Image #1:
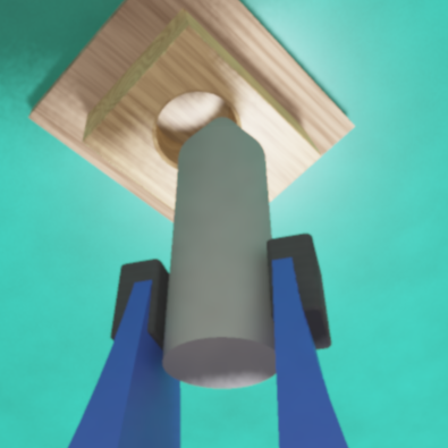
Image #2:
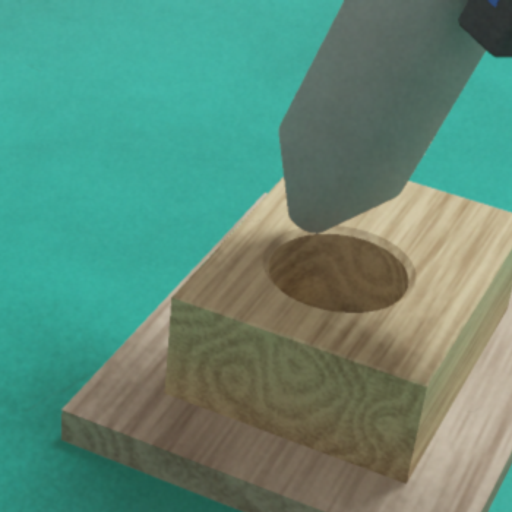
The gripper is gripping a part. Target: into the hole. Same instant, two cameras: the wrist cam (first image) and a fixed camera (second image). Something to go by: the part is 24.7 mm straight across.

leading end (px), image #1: (222, 126)
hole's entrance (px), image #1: (197, 133)
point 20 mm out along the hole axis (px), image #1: (204, 162)
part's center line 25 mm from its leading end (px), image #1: (222, 187)
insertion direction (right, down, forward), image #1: [-0.14, -0.54, 0.83]
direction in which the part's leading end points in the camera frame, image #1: [0.00, -0.77, 0.64]
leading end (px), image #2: (306, 220)
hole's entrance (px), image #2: (339, 267)
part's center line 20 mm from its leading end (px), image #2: (355, 133)
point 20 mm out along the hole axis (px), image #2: (354, 173)
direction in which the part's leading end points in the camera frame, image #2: [-0.39, 0.71, 0.58]
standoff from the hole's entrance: 6.5 mm
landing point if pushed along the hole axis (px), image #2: (302, 249)
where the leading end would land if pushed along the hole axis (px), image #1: (219, 118)

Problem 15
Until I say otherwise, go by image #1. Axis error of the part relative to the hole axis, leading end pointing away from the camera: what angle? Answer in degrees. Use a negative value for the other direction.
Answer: -14

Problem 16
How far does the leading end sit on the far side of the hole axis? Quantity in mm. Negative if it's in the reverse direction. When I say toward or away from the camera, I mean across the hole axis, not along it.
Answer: -2.6

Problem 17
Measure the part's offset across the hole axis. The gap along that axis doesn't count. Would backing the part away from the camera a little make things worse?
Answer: No

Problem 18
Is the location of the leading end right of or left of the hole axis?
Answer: right

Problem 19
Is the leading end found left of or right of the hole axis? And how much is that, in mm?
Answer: 7.8 mm right

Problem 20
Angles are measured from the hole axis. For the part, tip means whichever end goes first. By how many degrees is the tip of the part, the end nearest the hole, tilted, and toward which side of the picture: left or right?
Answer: 12° to the right

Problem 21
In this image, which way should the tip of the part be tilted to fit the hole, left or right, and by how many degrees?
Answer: Left, 12 degrees
